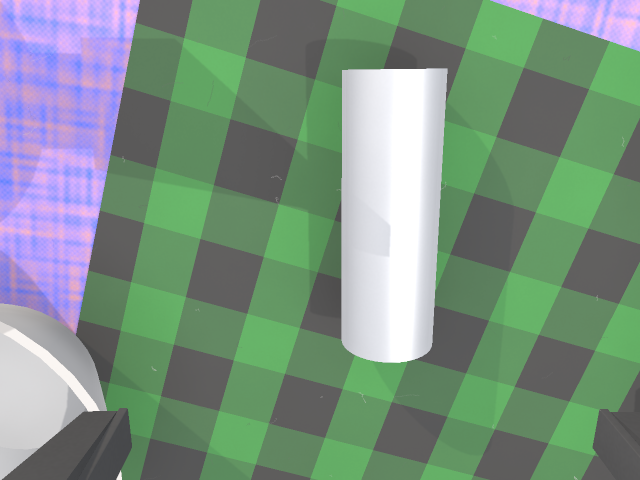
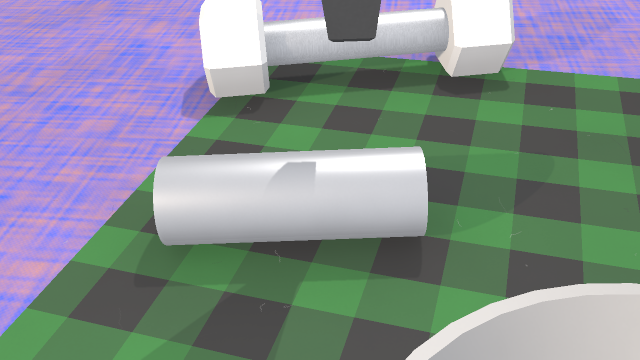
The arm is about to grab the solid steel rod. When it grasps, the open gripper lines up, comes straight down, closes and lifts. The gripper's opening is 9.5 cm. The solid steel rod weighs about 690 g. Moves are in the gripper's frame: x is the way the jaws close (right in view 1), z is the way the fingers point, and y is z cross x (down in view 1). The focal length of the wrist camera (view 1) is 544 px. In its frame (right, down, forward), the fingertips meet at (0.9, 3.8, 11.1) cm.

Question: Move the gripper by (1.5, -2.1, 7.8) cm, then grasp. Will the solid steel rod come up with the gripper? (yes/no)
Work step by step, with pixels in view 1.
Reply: Open fingertips: (246, 225) and (533, 226)
Their height above the table: 2.9 cm
Way in: clear.
The fingers overlap it by 0.5 cm from their tips.
They meet a corner or a slope.
That's too steep for friction to hold.
Answer: no
